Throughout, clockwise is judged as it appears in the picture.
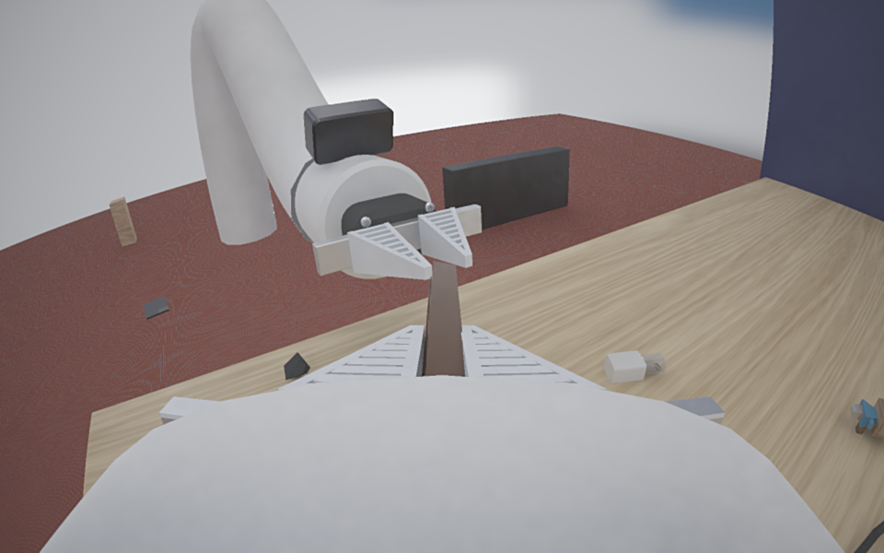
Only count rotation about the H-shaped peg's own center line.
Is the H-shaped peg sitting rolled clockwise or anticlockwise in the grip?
clockwise

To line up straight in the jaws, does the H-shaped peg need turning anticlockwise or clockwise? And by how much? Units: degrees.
anticlockwise, 11 degrees
